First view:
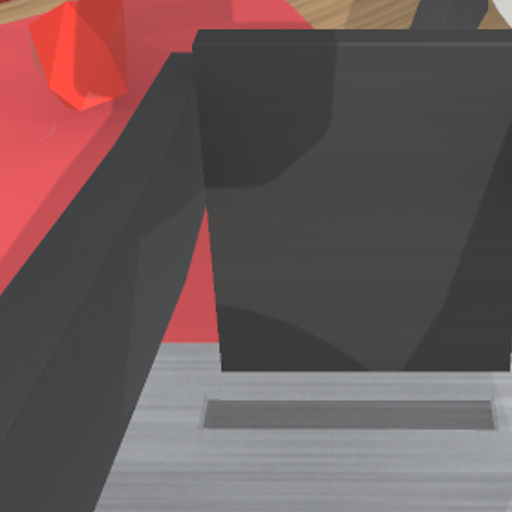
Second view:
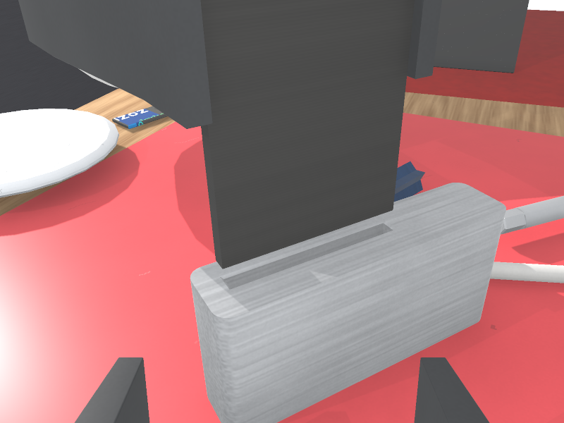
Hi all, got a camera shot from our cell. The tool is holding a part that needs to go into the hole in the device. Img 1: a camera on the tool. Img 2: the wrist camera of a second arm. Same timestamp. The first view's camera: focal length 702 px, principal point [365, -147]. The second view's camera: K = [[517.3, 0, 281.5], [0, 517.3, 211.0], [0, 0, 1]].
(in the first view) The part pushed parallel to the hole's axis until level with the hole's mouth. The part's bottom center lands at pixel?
[365, 394]
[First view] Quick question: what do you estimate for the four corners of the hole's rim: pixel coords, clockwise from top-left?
[208, 397], [490, 398], [494, 425], [202, 424]
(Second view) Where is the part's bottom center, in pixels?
[310, 234]
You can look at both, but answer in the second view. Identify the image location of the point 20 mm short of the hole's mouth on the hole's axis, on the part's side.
[314, 184]
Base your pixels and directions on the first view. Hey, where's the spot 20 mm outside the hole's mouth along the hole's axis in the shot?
[347, 326]
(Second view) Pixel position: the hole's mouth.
[313, 251]
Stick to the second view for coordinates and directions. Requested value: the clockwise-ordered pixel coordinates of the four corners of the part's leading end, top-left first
[215, 260], [383, 204], [392, 210], [222, 269]
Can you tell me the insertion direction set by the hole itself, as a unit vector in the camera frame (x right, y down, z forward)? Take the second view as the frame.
[0.02, 0.86, 0.52]
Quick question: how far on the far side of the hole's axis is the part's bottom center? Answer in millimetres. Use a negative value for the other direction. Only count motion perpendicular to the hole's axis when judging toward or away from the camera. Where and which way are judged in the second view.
-4
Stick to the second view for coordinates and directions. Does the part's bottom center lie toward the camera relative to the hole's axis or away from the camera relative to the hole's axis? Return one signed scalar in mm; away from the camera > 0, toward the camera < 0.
-4
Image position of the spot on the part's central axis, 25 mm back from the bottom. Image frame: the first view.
[365, 251]
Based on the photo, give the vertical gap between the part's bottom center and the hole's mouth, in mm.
8 mm
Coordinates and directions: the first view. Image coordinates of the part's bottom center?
[365, 361]
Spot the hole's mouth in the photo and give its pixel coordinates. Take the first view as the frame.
[348, 411]
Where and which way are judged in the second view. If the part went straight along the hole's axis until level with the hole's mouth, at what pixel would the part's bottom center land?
[310, 260]
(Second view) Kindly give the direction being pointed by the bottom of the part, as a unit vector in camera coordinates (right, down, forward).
[0.02, 0.86, 0.52]
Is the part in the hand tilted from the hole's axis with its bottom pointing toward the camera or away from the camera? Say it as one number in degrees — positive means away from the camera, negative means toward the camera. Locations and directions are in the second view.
0.0
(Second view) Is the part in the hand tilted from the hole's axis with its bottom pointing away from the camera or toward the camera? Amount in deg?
0.0°
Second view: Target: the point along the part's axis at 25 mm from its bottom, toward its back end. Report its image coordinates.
[310, 141]
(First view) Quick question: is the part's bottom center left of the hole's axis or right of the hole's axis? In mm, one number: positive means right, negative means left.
+3
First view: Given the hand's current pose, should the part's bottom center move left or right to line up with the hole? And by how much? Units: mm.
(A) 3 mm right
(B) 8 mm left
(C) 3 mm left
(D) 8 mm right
C
